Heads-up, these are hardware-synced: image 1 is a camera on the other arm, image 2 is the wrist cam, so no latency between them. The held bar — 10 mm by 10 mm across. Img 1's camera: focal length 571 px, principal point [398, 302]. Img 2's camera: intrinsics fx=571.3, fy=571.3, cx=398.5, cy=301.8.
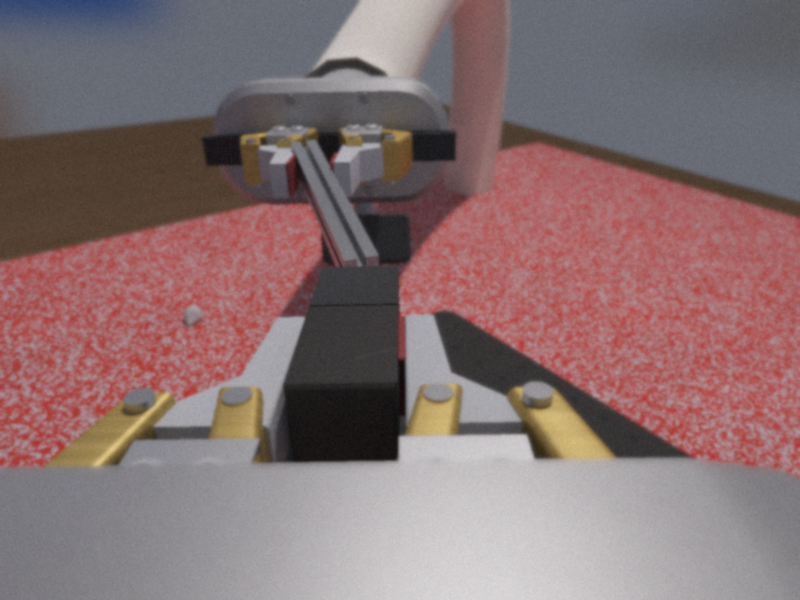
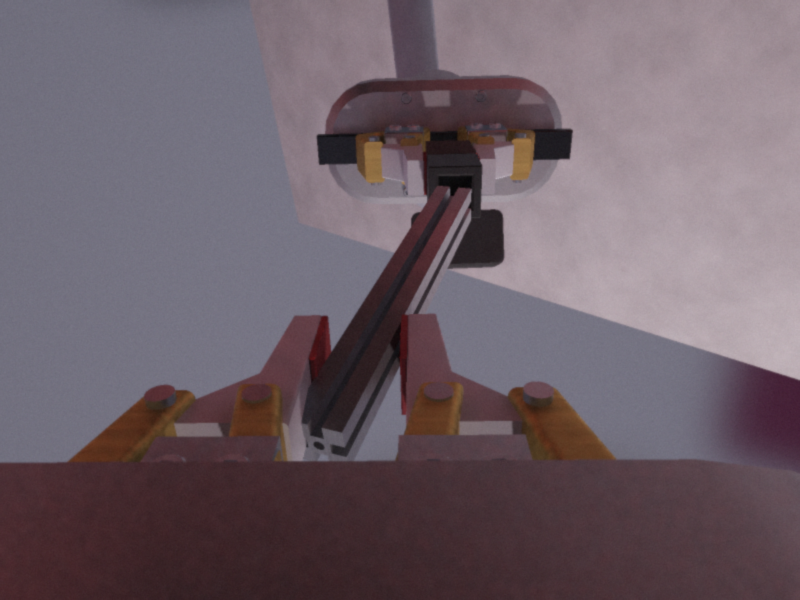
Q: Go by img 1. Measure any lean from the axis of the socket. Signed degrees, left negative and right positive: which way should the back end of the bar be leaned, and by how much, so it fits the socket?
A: +20.0°
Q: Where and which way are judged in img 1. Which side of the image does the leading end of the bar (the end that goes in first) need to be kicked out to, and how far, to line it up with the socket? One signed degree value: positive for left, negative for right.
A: 20.0°
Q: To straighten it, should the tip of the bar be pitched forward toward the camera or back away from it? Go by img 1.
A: The tip should be pitched forward toward the camera.
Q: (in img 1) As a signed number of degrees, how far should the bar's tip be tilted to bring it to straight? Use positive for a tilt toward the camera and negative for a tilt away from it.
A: +8.5°
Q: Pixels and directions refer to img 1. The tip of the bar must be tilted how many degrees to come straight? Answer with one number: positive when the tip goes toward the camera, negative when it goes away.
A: +8.5°
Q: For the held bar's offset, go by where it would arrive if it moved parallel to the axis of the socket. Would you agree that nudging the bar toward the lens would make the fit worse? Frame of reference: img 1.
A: No
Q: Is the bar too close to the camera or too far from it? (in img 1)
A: Too far
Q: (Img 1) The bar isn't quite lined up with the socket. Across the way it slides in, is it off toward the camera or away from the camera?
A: away
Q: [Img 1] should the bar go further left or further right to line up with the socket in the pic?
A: further right
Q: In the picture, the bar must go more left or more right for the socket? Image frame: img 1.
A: More right
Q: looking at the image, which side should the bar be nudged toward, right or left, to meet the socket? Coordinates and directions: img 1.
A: right
